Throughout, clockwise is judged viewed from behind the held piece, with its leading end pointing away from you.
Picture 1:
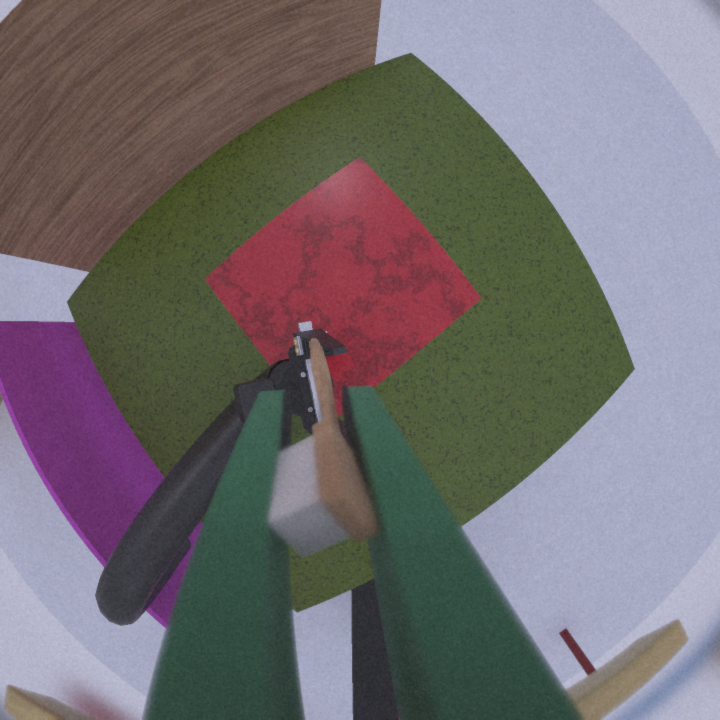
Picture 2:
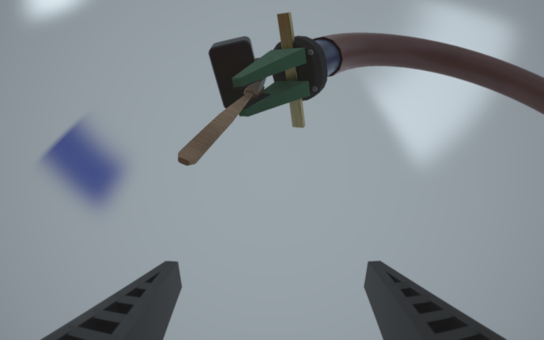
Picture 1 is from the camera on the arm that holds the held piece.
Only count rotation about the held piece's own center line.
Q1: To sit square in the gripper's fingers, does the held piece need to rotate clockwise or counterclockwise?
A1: clockwise
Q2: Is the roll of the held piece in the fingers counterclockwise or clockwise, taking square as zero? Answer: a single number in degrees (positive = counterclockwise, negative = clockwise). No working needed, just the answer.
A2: 27
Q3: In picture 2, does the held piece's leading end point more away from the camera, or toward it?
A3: toward
